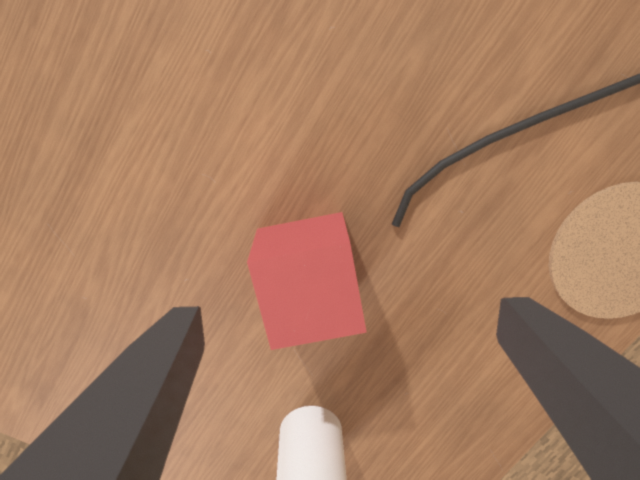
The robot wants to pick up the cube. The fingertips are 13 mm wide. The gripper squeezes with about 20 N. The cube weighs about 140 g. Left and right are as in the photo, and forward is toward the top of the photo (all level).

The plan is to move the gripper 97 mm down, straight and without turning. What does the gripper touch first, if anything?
Nothing
